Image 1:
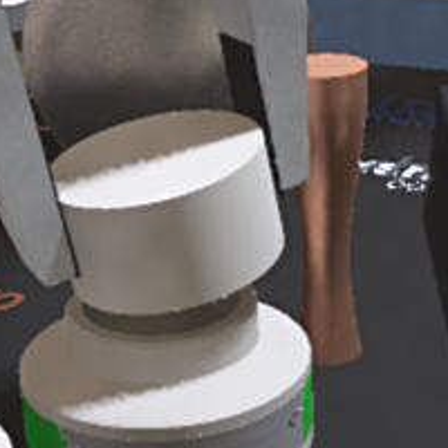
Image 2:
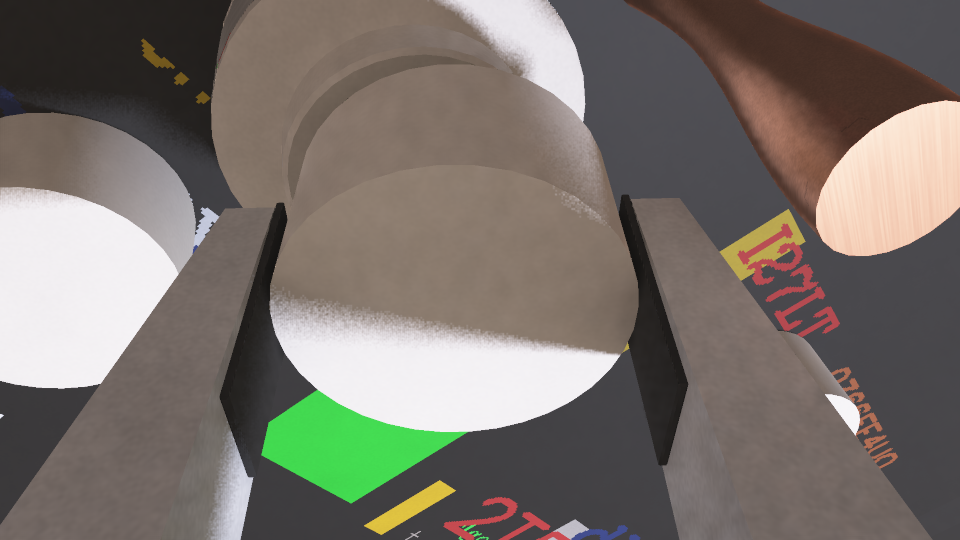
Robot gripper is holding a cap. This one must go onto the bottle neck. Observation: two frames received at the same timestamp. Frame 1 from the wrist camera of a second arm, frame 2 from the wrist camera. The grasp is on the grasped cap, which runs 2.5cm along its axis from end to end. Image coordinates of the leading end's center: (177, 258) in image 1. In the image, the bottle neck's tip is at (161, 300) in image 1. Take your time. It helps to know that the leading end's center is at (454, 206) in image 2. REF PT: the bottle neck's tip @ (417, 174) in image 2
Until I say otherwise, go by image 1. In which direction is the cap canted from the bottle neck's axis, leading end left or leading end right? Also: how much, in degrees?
9 degrees right
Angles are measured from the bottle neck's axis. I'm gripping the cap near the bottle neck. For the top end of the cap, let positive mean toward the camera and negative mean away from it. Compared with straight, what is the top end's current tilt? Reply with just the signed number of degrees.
4
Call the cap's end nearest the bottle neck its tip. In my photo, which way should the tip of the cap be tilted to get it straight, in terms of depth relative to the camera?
Toward the camera
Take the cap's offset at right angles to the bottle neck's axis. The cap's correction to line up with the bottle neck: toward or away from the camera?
Toward
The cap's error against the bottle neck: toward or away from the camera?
Away
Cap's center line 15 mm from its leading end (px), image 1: (163, 198)
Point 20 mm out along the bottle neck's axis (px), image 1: (155, 217)
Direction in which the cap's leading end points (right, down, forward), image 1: [0.20, 0.88, 0.42]
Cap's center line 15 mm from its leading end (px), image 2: (455, 268)
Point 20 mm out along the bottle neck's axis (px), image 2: (436, 248)
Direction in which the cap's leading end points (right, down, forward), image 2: [-0.03, -0.65, 0.76]
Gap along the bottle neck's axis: 9 mm
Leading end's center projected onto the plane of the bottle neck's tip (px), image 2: (444, 173)
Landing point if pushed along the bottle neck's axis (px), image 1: (180, 296)
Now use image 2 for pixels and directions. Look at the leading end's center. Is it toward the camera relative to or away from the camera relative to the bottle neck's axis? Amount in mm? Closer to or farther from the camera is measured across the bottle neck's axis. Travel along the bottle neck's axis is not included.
1 mm away
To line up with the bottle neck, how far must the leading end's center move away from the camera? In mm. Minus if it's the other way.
-1
